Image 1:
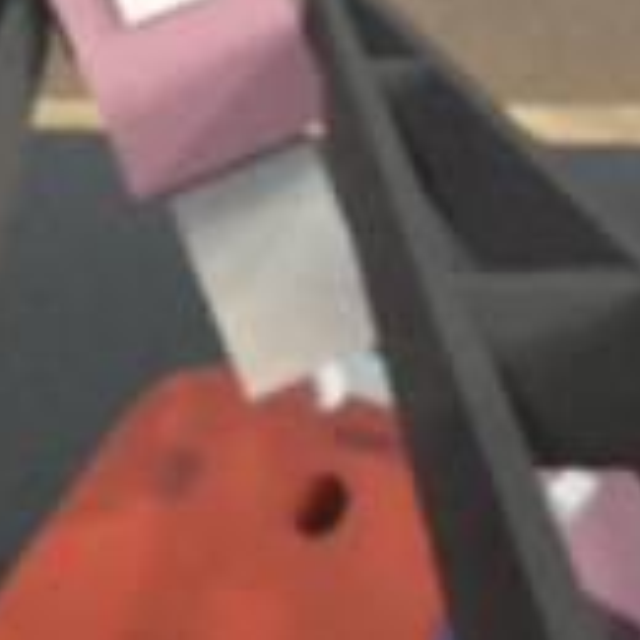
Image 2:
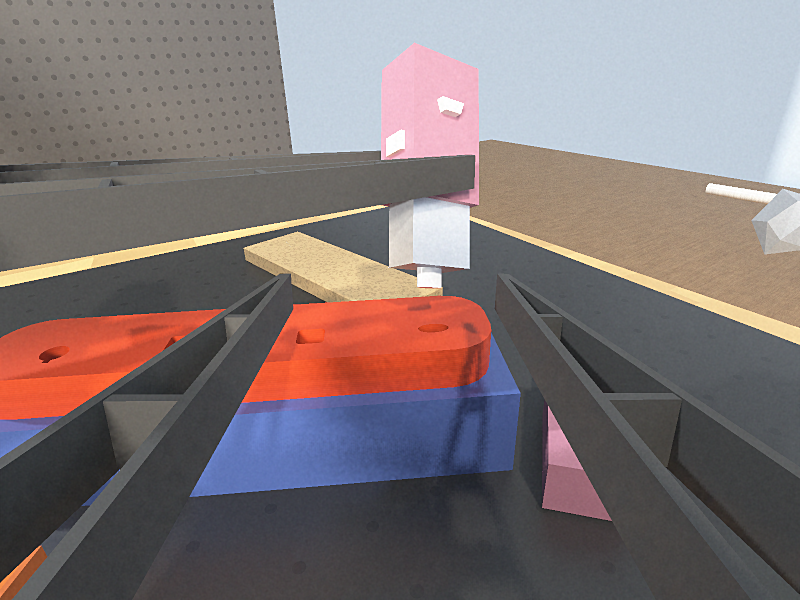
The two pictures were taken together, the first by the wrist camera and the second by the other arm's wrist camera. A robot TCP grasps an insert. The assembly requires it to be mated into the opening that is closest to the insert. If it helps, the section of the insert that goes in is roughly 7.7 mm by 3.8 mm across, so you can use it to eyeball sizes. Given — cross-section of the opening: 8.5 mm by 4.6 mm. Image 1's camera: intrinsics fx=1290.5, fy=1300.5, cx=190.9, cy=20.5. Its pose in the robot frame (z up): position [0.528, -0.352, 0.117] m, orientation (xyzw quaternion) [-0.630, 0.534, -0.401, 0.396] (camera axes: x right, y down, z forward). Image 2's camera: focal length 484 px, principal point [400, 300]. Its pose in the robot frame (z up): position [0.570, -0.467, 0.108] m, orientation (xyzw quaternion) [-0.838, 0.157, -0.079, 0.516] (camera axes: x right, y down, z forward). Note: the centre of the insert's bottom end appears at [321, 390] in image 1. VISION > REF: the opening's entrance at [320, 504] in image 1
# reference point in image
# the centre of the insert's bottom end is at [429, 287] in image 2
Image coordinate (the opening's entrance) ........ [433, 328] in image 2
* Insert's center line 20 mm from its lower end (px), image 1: [232, 166]
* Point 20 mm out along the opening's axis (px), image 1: [350, 305]
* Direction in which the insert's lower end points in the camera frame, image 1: [0.37, 0.92, 0.09]
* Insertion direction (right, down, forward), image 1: [-0.08, 0.93, 0.36]
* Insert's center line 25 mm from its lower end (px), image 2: [429, 196]
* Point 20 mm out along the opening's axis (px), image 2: [433, 261]
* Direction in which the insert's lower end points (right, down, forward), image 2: [-0.01, 1.00, -0.06]
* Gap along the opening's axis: 12.0 mm
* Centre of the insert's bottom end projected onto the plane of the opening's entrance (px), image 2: [429, 326]
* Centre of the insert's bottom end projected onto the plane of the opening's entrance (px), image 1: [305, 507]

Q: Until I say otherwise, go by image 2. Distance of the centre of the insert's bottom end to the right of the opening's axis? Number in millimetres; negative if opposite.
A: -1.1

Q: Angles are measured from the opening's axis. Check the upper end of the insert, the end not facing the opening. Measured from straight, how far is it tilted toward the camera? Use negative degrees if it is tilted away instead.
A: -30.9°

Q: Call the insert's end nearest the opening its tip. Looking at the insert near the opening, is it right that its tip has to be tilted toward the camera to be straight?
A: No

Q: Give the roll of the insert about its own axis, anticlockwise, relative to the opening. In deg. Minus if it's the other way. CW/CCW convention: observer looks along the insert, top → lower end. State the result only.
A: 29.5

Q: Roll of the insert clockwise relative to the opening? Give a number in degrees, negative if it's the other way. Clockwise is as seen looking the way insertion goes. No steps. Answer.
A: -29.5

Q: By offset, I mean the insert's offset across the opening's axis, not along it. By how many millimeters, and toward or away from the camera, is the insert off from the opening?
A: 1.0 mm away from the camera.

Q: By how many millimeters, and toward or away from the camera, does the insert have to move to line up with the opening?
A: 1.0 mm toward the camera.

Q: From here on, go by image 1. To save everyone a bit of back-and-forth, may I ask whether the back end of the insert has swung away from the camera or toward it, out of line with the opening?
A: Away

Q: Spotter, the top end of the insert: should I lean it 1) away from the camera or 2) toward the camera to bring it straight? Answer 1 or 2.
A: 2
